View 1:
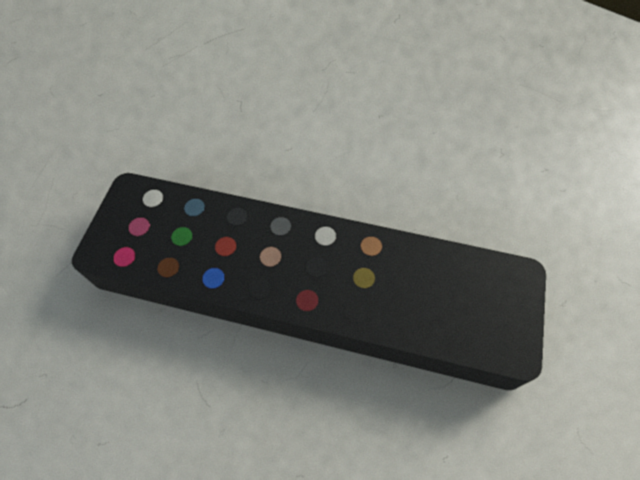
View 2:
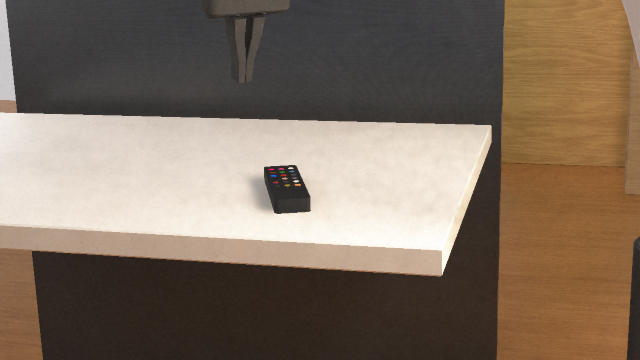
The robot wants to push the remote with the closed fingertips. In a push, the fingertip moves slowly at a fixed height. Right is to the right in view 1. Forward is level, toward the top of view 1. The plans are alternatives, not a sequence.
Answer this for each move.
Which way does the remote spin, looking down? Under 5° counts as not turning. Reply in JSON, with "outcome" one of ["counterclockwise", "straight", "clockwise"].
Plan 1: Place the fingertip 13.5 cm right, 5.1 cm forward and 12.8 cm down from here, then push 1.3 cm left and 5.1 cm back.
{"outcome": "clockwise"}
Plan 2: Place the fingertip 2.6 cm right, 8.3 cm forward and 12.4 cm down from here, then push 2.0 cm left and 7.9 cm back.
{"outcome": "counterclockwise"}
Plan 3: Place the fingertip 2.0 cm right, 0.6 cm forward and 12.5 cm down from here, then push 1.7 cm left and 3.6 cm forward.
{"outcome": "clockwise"}
